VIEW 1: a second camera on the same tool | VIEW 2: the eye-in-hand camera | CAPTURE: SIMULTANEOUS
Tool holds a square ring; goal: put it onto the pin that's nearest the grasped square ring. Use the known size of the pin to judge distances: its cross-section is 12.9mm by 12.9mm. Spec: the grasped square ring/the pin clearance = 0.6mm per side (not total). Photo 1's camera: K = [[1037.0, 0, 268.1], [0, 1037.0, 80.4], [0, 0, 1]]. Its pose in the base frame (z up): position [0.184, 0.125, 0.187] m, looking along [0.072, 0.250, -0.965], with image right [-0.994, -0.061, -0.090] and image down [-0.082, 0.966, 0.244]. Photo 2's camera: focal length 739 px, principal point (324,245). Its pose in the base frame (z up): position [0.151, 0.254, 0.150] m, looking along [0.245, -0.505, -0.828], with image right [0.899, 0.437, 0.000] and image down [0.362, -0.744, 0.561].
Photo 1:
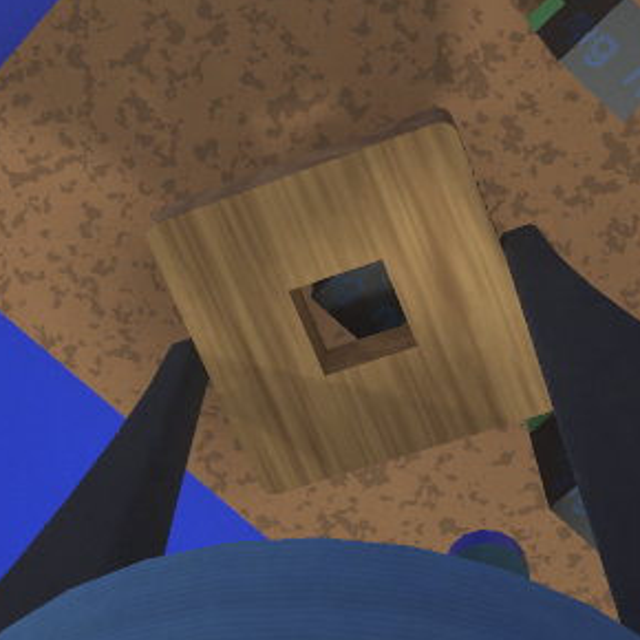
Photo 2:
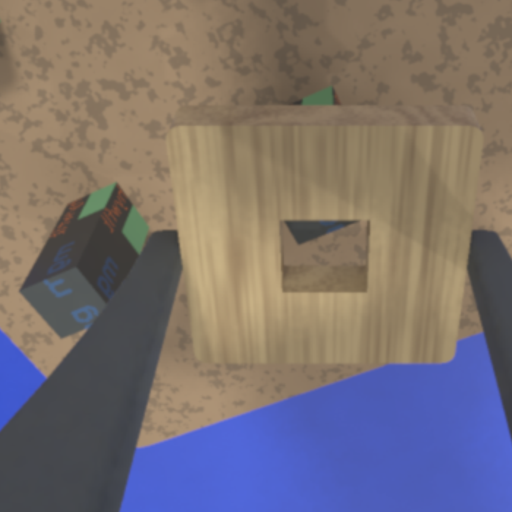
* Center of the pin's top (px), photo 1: (371,298)
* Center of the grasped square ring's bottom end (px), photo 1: (353,294)
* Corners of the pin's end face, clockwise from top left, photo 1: (311,298), (369,242), (431,297), (372,352)
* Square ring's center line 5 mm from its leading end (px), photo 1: (353,310)
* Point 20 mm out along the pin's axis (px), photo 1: (372,365)
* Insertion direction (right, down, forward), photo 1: [0.09, -0.24, 0.97]
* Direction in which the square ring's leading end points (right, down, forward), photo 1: [0.09, -0.24, 0.97]
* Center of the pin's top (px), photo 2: (315,203)
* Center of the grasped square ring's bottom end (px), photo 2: (324,231)
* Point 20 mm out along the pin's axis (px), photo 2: (313,273)
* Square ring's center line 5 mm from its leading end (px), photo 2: (324,248)
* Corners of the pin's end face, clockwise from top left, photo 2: (264,187), (333,158), (365,219), (298,245)
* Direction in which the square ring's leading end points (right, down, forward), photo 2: [0.00, -0.56, 0.83]
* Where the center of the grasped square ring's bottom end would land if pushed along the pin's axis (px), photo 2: (324,219)
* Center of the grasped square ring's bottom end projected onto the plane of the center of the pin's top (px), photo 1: (353,283)
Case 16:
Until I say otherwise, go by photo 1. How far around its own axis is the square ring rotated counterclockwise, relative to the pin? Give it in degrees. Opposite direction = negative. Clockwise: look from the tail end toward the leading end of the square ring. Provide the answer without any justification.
-25
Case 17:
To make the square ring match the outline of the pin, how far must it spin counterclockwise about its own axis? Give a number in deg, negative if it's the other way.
25
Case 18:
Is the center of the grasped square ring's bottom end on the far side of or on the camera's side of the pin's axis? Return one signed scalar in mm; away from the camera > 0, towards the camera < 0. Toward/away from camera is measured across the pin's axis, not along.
-2
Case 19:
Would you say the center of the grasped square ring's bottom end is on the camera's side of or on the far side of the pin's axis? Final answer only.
Camera's side
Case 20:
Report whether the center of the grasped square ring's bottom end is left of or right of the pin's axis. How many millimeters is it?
Left, 3 mm
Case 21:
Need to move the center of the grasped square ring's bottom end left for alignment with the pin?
No
